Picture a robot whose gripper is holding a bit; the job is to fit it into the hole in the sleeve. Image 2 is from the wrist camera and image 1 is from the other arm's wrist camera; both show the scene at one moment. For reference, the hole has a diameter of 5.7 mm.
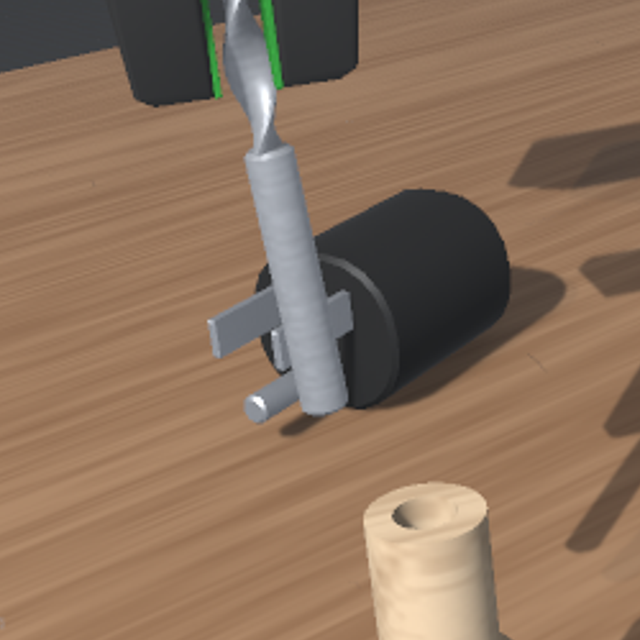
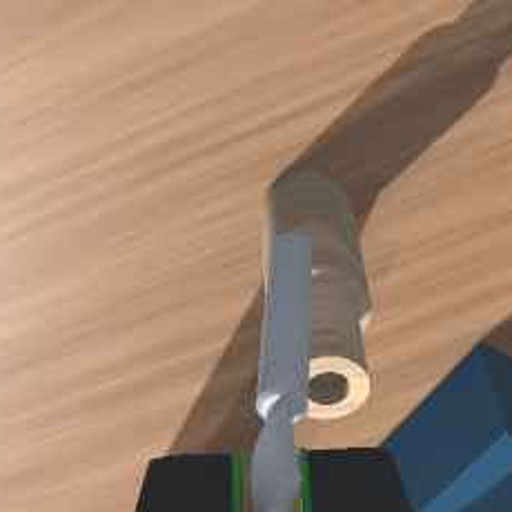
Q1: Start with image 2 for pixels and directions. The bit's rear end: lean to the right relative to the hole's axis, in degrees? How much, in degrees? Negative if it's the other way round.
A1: -4.2

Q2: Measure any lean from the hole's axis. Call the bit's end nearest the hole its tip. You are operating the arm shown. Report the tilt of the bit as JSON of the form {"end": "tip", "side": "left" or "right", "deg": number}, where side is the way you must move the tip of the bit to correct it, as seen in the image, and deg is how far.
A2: {"end": "tip", "side": "left", "deg": 4.2}

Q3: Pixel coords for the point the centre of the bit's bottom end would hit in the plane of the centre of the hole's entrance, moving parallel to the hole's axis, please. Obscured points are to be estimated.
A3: x=290, y=242

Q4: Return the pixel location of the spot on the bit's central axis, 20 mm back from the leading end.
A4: x=284, y=361

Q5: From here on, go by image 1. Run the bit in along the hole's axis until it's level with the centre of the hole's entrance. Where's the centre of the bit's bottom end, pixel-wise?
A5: x=327, y=418

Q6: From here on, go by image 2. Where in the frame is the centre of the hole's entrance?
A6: x=327, y=388

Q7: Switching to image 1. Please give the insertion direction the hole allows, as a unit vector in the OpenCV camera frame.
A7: [0.09, 0.94, 0.34]

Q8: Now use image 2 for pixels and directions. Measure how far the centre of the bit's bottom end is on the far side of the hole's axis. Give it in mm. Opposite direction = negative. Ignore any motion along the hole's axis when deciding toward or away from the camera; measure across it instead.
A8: -22.8

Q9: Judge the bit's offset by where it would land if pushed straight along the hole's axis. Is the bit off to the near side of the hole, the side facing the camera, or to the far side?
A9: near

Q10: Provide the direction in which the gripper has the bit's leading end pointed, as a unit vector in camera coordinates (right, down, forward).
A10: [0.05, -0.49, 0.87]

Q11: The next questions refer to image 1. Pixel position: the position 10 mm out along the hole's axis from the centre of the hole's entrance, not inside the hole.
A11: x=413, y=407

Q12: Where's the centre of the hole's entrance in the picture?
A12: x=425, y=512

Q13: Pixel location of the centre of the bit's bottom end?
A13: x=326, y=407

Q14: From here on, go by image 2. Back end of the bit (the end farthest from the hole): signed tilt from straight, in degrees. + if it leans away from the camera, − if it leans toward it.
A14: -2.0°

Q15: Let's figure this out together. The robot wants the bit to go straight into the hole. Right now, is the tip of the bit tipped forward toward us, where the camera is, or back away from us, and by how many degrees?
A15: Back away from us, 2.0 degrees.

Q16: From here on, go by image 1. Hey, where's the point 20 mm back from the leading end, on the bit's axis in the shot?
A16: x=283, y=216

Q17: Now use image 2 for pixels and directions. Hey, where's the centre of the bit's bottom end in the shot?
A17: x=290, y=248

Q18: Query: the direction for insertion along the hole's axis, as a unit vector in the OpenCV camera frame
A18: [-0.03, -0.52, 0.86]

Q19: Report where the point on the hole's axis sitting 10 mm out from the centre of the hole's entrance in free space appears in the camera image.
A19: x=334, y=445

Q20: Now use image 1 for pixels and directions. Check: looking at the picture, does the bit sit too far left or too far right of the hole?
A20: Too far left

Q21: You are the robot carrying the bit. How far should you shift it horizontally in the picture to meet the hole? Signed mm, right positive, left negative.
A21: +7.8 mm
